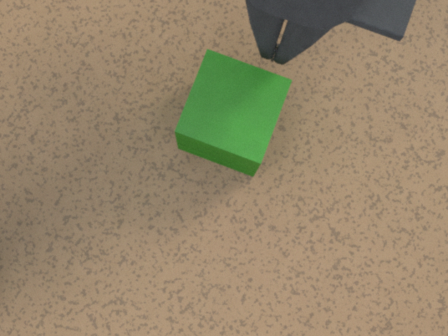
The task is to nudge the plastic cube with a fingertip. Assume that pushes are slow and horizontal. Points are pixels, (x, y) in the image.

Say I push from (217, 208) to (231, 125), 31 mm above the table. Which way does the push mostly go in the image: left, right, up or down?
up

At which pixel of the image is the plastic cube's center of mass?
(231, 116)

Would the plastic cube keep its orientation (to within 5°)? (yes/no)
yes
